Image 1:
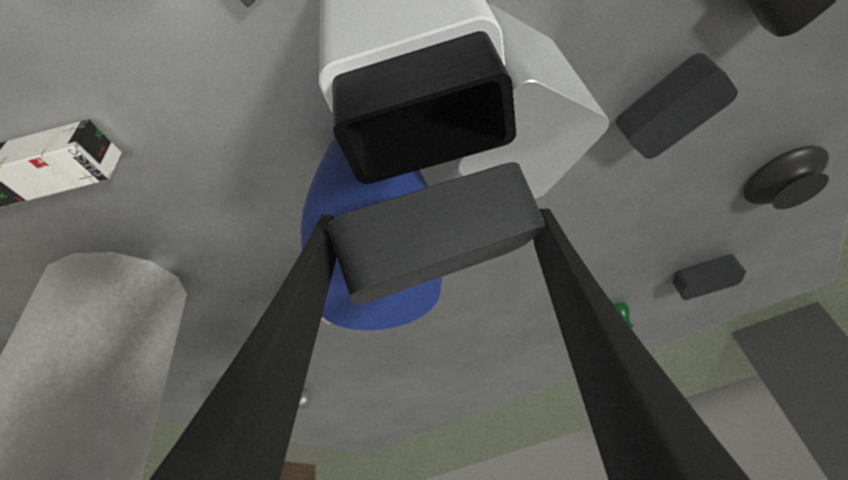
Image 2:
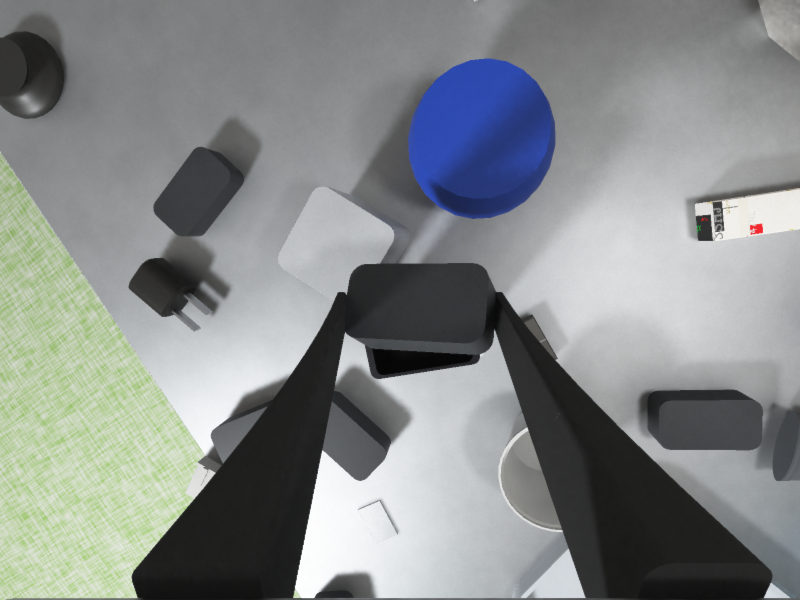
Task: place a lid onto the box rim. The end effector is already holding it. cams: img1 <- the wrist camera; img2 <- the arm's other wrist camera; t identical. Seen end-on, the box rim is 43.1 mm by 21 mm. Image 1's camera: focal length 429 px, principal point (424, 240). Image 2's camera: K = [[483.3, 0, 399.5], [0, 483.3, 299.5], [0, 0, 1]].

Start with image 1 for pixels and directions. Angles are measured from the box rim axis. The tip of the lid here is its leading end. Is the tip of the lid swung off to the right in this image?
No.
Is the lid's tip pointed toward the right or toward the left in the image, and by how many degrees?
Toward the left, 8°
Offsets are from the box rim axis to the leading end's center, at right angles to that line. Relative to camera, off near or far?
Far
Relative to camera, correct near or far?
Near
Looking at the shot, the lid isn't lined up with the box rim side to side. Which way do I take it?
Right
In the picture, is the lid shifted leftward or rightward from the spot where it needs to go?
It's shifted leftward.
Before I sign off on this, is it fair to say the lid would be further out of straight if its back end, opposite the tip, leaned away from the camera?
Yes
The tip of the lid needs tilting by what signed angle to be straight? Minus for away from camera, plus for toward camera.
-27°
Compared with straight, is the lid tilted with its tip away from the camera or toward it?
It's tilted with its tip toward the camera.
